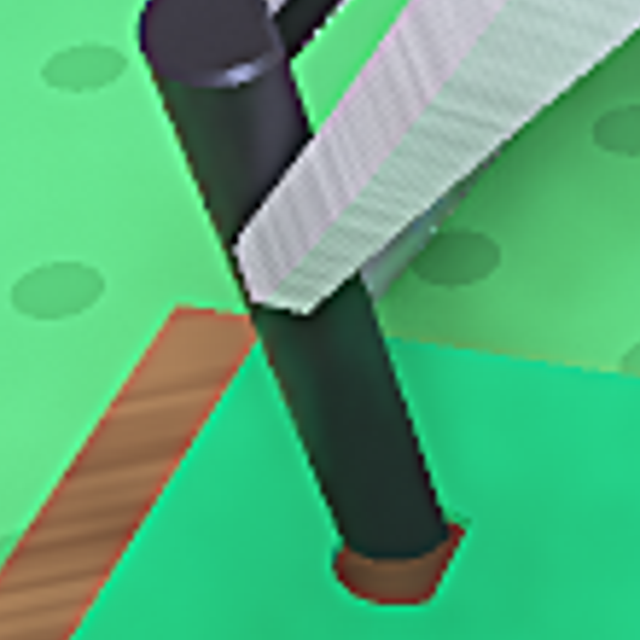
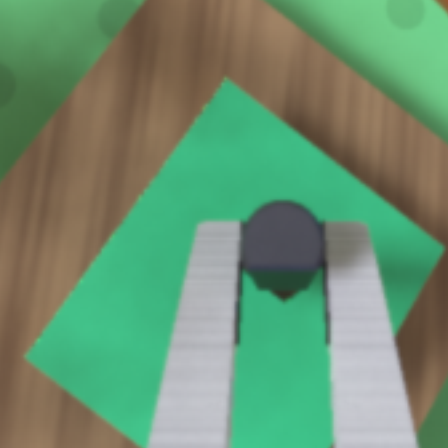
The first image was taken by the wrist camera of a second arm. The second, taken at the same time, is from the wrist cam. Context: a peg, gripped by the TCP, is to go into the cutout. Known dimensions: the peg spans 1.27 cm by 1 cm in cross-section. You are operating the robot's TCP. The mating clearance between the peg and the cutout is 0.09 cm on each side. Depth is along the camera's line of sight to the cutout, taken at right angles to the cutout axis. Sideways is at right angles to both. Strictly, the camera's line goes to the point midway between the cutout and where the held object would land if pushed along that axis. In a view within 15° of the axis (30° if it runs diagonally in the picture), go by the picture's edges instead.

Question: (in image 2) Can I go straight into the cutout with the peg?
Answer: Not yet. Swing the peg's back end 3° down in the image and 17° farther from the camera, pivoting on its tip. Twist it 35° clockwise, as seen from its back end. Then slide it straight in.
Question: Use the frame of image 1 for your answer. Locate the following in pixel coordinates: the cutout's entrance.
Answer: (406, 553)
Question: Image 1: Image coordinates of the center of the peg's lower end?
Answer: (400, 508)
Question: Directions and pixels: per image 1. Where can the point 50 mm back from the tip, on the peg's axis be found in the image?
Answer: (286, 197)
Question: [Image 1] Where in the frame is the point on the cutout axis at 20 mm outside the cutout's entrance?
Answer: (385, 397)
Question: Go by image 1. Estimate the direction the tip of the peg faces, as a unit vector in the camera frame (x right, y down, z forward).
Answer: [0.05, 0.54, 0.84]
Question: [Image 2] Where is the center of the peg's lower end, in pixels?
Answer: (282, 272)
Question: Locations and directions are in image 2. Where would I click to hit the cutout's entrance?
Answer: (276, 269)
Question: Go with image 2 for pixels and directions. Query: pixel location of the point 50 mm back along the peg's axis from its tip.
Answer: (282, 255)
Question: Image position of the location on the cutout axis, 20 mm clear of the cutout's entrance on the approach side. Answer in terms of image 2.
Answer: (299, 280)
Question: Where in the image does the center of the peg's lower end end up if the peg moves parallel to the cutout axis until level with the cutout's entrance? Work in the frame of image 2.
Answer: (276, 269)
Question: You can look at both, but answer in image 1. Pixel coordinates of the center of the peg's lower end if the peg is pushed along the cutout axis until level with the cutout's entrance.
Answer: (406, 553)
